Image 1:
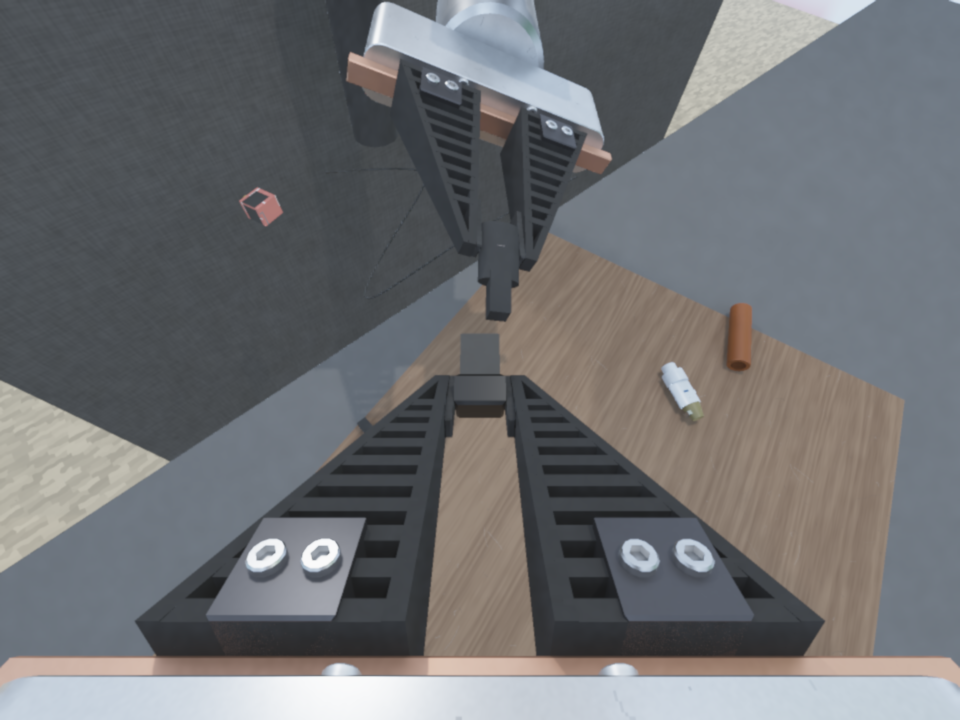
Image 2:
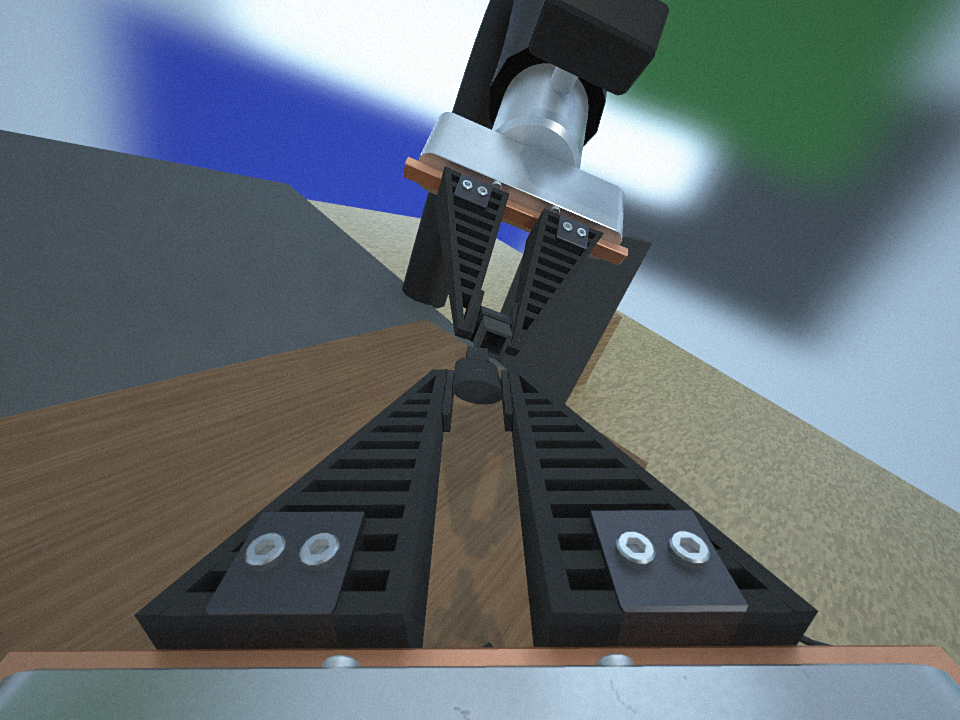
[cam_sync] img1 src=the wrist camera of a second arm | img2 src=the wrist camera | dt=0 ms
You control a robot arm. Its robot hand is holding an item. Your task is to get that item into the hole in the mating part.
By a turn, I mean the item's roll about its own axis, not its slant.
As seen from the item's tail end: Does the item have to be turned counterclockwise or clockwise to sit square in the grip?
Counterclockwise

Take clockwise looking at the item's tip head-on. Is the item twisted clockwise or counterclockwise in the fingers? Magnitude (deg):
10° counterclockwise

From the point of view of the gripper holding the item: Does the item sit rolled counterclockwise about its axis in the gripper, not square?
No

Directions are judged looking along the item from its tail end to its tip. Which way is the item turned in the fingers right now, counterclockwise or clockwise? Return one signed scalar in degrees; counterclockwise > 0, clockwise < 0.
-10

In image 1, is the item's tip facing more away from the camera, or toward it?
Toward
